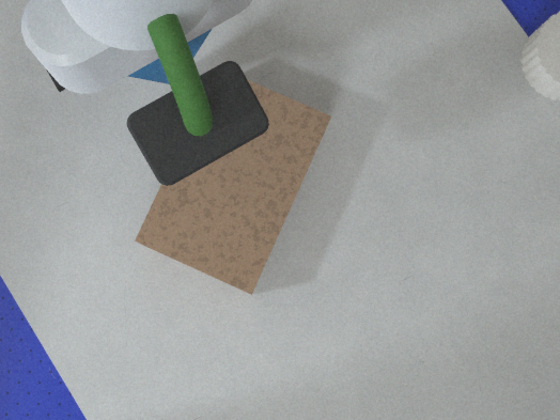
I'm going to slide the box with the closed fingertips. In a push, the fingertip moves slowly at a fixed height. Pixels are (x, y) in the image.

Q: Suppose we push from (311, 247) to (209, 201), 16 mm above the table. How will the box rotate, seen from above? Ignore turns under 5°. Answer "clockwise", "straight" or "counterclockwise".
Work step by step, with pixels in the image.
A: In the image, it goes mostly left.
The center of mass is at (234, 182).
The push's line passes below the center of mass.
Pushing left, below the center of mass, turns it clockwise.
Answer: clockwise
